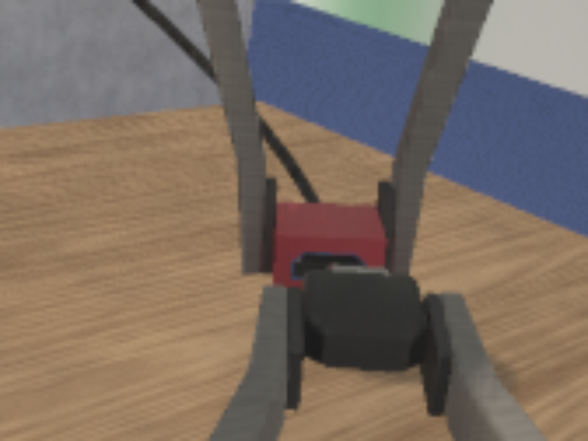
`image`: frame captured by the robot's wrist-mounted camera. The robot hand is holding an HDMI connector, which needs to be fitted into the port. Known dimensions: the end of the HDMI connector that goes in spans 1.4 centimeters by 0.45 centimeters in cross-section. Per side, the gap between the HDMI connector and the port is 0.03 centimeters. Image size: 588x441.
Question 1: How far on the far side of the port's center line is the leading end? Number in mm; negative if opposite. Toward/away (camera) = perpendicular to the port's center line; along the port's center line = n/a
-2.8
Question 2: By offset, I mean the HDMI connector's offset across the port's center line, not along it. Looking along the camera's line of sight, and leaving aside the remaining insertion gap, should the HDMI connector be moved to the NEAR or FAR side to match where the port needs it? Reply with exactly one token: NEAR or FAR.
FAR
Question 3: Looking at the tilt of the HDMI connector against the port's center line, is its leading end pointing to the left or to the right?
right
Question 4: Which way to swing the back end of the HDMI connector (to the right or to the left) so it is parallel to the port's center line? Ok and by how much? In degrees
right, 2°
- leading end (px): (357, 277)
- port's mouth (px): (329, 266)
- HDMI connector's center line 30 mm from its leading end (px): (364, 340)
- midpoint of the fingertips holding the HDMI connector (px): (359, 318)
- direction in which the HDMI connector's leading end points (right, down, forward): [0.05, -0.42, 0.90]
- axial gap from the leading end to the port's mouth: 16.2 mm
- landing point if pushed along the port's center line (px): (350, 249)
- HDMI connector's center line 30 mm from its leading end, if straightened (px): (371, 341)
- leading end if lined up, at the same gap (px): (334, 296)
